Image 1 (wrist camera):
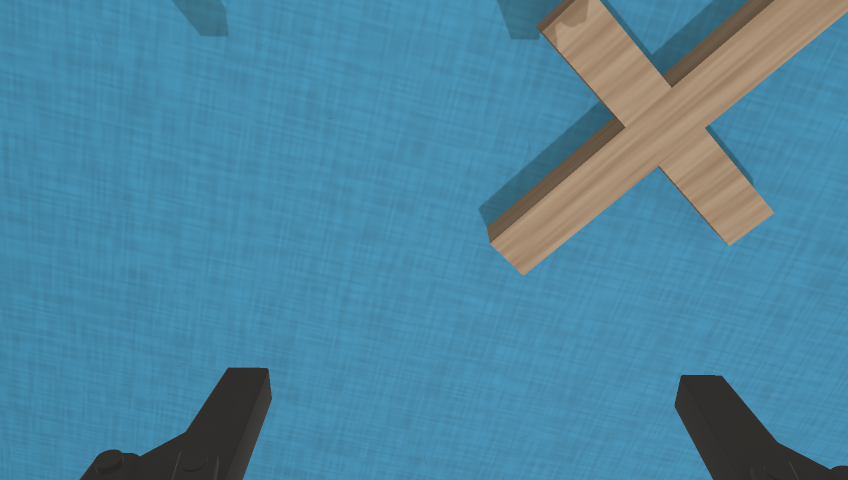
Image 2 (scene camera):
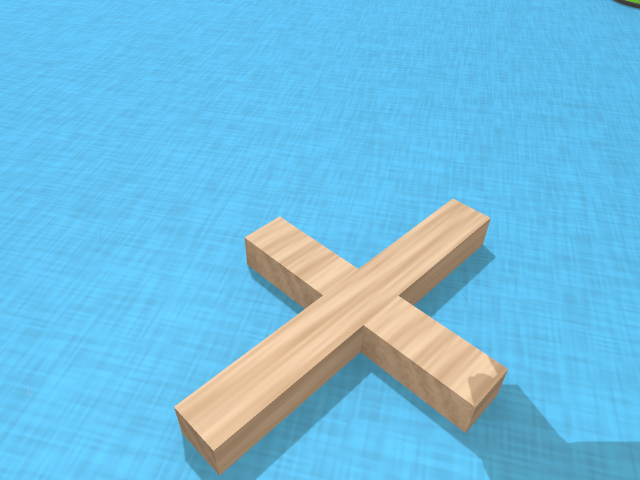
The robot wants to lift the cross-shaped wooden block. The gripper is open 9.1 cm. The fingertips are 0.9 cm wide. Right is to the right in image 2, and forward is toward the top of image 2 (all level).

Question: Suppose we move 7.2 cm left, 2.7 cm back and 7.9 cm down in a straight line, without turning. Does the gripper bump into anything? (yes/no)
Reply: no
